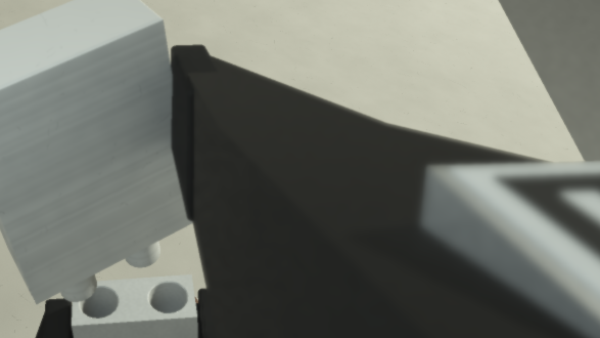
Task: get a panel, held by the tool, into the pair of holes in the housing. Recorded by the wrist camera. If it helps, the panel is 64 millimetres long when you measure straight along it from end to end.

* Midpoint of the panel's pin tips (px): (111, 271)
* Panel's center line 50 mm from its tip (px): (62, 101)
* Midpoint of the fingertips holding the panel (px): (63, 102)
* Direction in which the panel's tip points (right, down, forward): [0.17, 0.76, 0.62]
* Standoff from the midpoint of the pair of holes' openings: 10.7 mm
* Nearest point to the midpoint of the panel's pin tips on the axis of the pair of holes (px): (130, 268)
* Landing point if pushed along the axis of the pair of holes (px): (115, 301)

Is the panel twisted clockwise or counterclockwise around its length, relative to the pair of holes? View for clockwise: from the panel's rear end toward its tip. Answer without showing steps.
Counterclockwise

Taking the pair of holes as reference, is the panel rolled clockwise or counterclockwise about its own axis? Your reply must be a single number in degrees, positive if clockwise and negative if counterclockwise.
-25.2

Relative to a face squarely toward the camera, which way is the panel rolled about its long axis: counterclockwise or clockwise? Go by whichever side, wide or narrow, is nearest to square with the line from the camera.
Counterclockwise

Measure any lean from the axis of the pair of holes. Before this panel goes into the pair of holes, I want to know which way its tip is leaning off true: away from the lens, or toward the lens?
Away from the lens

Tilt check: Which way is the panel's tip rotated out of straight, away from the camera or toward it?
The tip is rotated 2.7° away from the camera.

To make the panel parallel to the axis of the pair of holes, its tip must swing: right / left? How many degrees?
Left, 5.6°

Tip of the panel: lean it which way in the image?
Left

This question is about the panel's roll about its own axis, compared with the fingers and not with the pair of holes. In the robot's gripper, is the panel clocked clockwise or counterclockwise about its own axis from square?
Counterclockwise
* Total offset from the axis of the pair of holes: 4.3 mm
